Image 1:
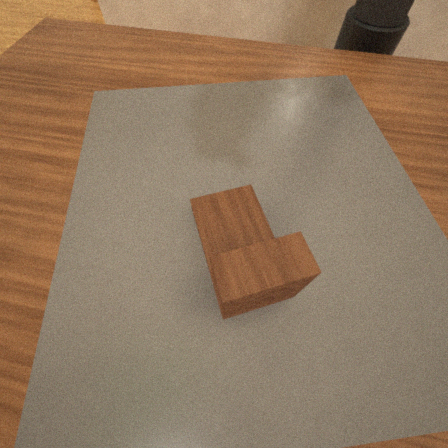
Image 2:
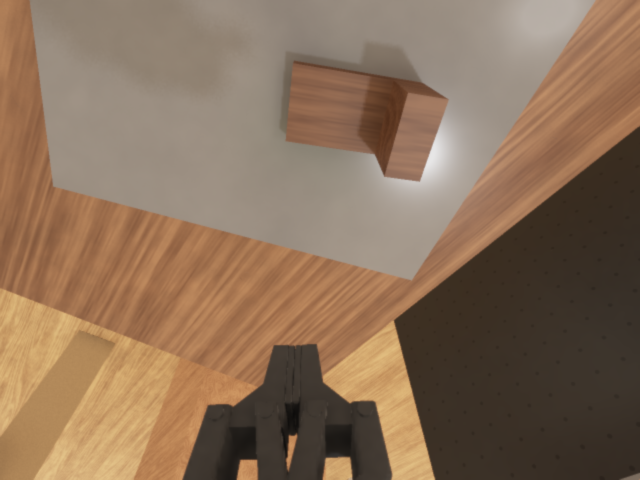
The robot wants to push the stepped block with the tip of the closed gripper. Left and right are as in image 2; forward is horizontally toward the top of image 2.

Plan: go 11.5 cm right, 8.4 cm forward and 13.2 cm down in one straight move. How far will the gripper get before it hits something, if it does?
All the way
